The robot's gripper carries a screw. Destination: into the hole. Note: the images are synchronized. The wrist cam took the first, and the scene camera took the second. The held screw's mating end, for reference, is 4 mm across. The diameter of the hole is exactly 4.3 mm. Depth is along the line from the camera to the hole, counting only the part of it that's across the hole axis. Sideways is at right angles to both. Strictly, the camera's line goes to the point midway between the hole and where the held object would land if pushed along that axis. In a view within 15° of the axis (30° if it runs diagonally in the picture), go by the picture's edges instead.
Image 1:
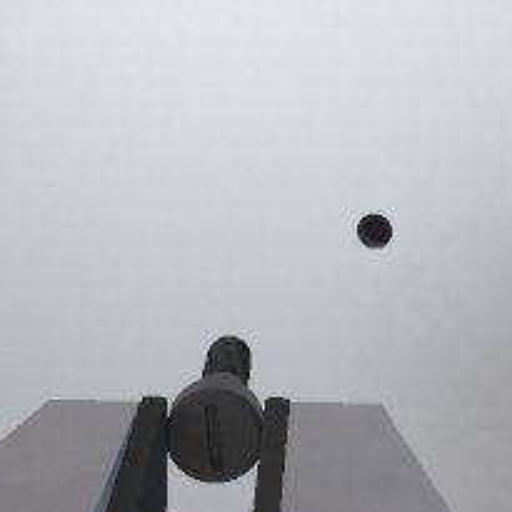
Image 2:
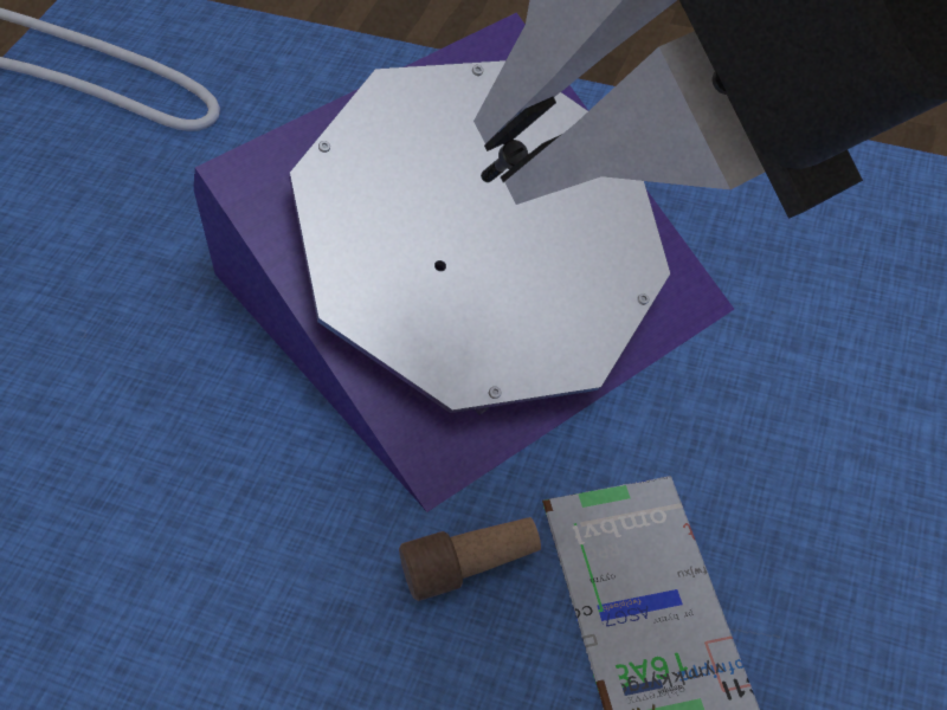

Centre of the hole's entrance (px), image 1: (374, 231)
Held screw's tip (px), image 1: (229, 356)
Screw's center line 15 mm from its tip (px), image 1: (220, 406)
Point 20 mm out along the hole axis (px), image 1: (340, 264)
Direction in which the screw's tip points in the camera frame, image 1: [-0.01, -0.21, 0.98]
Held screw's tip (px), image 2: (486, 176)
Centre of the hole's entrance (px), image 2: (440, 265)
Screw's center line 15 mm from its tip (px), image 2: (505, 161)
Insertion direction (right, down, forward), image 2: [-0.24, 0.33, 0.91]
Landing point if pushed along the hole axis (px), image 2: (438, 262)
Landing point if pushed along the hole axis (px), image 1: (365, 229)
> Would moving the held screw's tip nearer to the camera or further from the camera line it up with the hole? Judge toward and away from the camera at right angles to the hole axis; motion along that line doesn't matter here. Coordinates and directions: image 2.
Nearer
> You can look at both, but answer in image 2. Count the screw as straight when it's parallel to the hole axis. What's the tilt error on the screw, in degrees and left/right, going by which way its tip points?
9° left
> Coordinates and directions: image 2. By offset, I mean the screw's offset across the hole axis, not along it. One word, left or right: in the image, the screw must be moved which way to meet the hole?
right
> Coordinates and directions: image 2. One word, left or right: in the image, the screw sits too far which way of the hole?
left
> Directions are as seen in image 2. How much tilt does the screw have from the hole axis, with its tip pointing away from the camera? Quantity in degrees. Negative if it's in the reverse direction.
7
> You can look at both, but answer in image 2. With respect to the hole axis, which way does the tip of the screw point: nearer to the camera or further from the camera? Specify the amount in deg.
Further, 7°
